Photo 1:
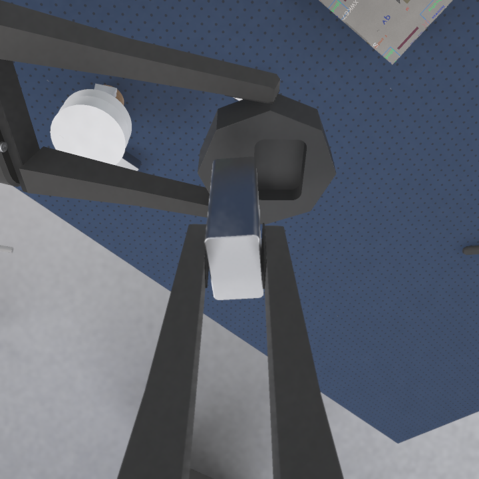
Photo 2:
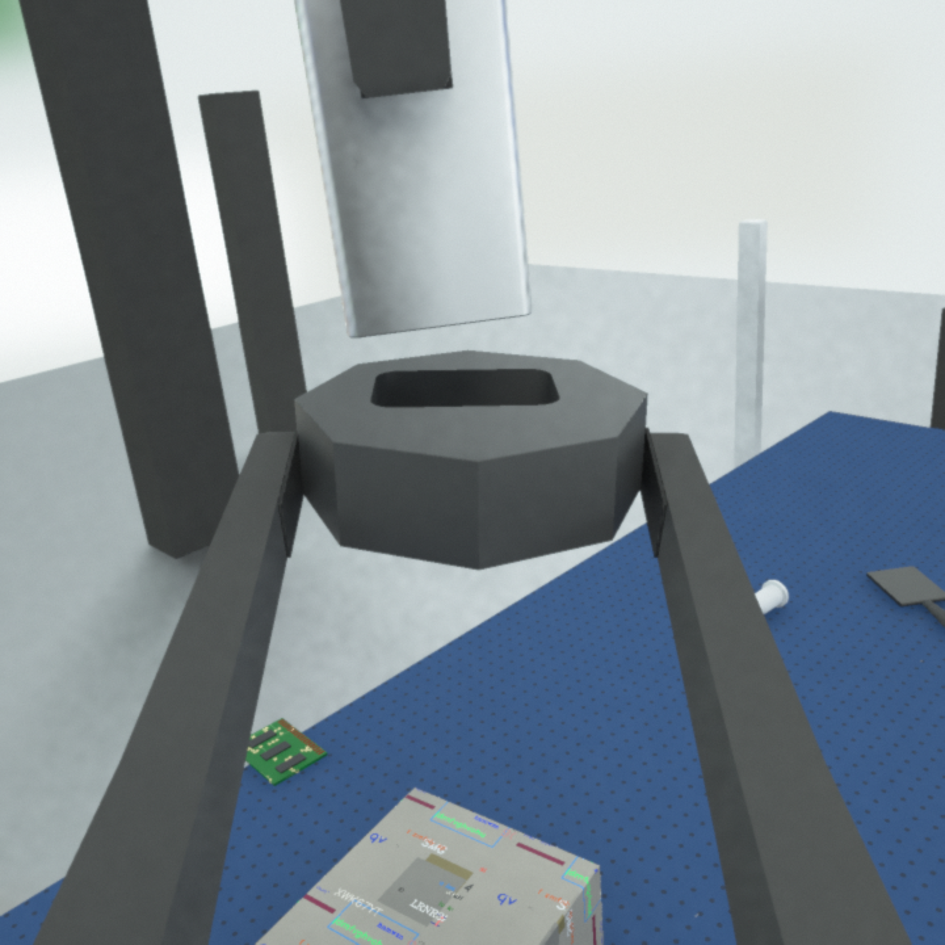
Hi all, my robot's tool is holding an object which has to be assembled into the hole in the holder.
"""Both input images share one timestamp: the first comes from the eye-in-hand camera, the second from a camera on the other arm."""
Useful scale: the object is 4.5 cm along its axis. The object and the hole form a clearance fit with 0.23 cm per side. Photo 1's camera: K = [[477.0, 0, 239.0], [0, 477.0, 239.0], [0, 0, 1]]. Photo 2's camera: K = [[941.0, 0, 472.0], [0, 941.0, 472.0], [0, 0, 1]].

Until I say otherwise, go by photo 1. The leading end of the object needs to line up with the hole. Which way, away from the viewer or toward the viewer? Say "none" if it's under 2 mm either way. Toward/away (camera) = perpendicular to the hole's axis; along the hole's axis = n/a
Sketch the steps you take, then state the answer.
Photo 1: tip at (237, 187), hole at (278, 171)
Photo 2: tip at (436, 314), hole at (464, 386)
Let g be the gap along the axis, d the offset away from photo 1's camera, and s the offset to the right in photo 1
s ≈ -16.2 mm
In photo 1 it looks 4.2 mm out along the axis: 0.59 g + 0.81 d + 0.06 s = 4.2
In photo 2 it looks 10.0 mm out along the axis: 0.96 g + 0.02 d + 0.29 s = 10.0
Solving: g = 15.4 mm, d = -4.8 mm
So: Away
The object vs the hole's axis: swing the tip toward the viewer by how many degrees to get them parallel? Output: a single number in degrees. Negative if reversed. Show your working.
If it were straight, the object would be seen about 38° from end-on
It's seen about 32° from end-on
Its back end leans 38 - 32 = 6° toward the viewer, so its tip points away from the viewer
So: 6
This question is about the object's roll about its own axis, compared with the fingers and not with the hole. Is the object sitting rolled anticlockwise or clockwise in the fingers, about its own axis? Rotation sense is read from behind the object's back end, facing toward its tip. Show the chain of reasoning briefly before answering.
Across its tip, its midline runs from (216, 188) to (257, 185)
Square in the fingers, that would run from (216, 187) to (257, 187)
So it's rolled about 6° anticlockwise
So: Anticlockwise
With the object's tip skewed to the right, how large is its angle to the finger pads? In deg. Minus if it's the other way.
0
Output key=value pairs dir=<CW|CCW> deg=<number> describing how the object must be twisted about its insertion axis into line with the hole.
dir=CW deg=5
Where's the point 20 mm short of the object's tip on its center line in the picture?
(236, 219)
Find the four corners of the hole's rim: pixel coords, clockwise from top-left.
(254, 139), (307, 139), (300, 200), (252, 200)
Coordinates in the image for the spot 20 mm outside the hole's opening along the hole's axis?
(281, 203)
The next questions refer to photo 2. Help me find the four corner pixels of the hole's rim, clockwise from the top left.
(377, 371), (549, 368), (562, 404), (368, 408)
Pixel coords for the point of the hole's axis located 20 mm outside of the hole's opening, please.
(462, 261)
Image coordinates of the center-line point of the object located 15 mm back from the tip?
(423, 203)
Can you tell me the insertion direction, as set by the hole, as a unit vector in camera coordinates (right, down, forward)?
[0.01, 0.92, 0.38]
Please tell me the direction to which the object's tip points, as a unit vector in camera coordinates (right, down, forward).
[0.10, 0.92, 0.38]
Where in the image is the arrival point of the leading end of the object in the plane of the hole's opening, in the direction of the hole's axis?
(439, 421)
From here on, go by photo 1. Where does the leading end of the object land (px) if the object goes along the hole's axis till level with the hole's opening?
(237, 162)
